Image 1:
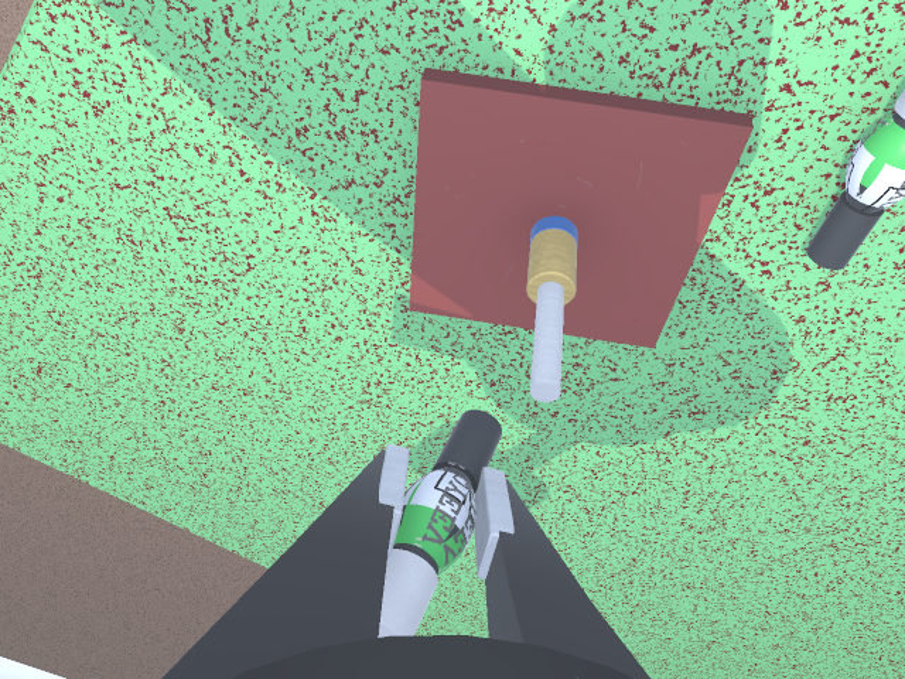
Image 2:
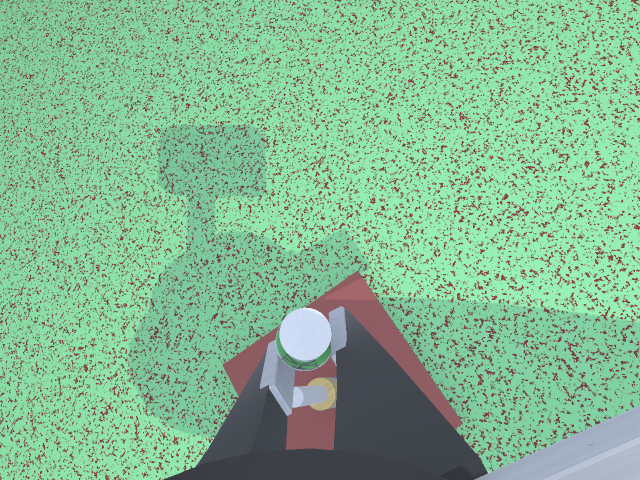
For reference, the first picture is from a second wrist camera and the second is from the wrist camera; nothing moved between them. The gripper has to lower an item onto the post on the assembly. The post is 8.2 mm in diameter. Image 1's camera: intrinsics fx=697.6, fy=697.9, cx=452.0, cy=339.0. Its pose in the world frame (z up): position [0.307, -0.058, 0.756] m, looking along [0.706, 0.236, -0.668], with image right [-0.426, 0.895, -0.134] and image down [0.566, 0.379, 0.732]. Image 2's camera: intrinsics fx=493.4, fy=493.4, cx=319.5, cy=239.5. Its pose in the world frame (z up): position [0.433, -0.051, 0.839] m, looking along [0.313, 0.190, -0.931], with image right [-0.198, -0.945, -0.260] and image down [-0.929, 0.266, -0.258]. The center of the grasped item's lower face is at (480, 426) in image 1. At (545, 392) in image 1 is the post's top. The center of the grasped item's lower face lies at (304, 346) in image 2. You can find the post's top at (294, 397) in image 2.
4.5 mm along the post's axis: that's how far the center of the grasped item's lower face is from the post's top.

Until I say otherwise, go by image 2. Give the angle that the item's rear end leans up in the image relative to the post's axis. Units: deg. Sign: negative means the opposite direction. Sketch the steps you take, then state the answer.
Leading end at (304, 346)
50 mm back along its center line: (305, 338)
If it were straight, that would be at (258, 337)
The difference has a component of 0.1 px up in the image
At about 3.24 px/mm, that's 0.1 / 3.24 = 0.0 mm
Its rear end leans asin(0.0 / 50) = 0° that way
Answer: 0
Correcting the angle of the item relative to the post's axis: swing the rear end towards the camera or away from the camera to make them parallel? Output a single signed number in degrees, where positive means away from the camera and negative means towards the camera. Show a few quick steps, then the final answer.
Leading end at (304, 346)
50 mm back along its center line: (305, 338)
If it were straight, that would be at (258, 337)
The difference has a component of 44.0 px towards the camera
At about 3.0 px/mm, that's 44.0 / 3.0 = 14.7 mm
Its rear end leans asin(14.7 / 50) = 17° that way, so its leading end points away from the camera
Answer: 17
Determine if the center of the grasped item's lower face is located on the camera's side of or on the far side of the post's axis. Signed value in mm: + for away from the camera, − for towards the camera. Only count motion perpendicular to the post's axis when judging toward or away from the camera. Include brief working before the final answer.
Image 2: leading end at (304, 346), post at (294, 397)
Image 1: leading end at (480, 426), post at (545, 392)
Let g be the gap along the axis, d the offset away from image 2's camera, and s the offset downward in image 2
s ≈ -20.3 mm
In image 2 it looks -6.3 mm out along the axis: 0.31 g + 0.94 d + 0.15 s = -6.3
In image 1 it looks 10.7 mm out along the axis: 0.78 g + 0.42 d - 0.46 s = 10.7
Solving: g = 4.4 mm, d = -4.9 mm
Answer: -4.9
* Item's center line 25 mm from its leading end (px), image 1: (449, 489)
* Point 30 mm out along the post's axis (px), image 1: (539, 489)
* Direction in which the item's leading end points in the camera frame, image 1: [0.35, -0.55, 0.75]
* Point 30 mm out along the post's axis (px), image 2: (267, 400)
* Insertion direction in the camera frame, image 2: [0.26, 0.26, 0.93]
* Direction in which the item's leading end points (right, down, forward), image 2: [-0.03, 0.26, 0.97]
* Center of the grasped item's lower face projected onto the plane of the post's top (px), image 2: (307, 346)
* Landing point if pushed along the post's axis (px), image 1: (482, 413)
